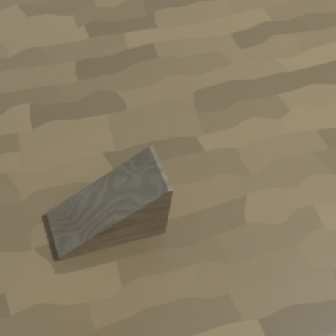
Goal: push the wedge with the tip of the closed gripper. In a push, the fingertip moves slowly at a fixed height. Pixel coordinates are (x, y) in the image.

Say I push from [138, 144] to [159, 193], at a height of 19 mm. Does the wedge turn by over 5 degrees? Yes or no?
Yes
